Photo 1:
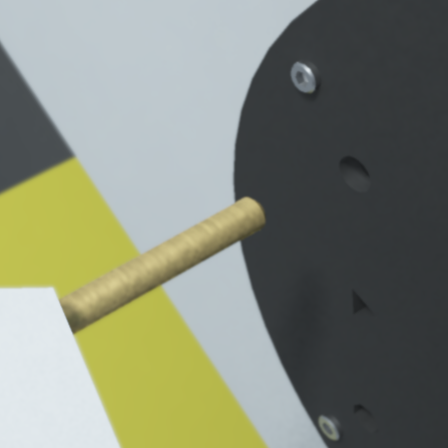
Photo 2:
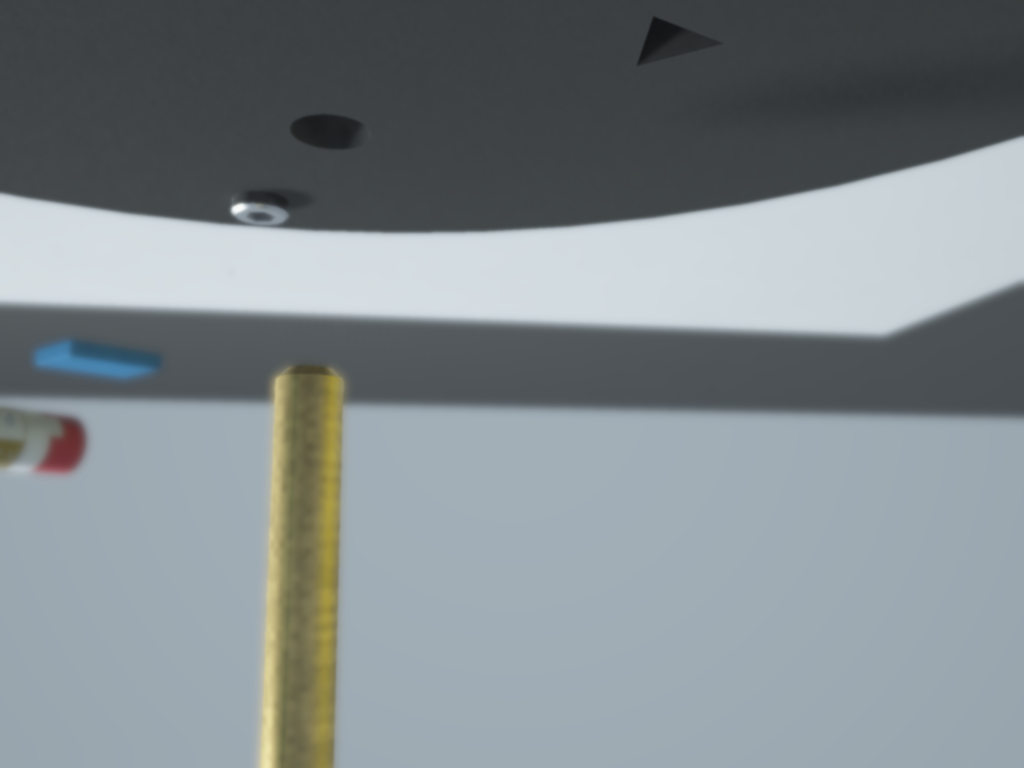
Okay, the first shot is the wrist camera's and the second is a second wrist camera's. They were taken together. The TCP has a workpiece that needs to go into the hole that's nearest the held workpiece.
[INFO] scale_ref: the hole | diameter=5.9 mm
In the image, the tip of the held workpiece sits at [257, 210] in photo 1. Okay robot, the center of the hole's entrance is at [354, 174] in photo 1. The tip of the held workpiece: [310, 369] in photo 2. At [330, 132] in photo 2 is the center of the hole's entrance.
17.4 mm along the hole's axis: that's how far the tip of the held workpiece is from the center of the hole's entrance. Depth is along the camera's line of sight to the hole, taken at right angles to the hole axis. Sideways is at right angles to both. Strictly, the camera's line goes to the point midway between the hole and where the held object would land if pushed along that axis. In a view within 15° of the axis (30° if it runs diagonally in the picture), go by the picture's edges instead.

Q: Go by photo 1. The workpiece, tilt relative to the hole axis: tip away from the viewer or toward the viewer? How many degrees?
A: 0°
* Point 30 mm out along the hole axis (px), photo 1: [193, 265]
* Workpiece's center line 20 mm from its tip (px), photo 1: [143, 274]
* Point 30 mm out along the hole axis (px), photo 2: [318, 545]
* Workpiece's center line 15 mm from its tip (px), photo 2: [303, 580]
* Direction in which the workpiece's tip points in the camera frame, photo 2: [-0.01, -0.98, 0.17]
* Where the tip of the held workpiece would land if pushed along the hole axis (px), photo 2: [317, 143]
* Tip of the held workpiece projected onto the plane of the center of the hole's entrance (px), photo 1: [348, 159]
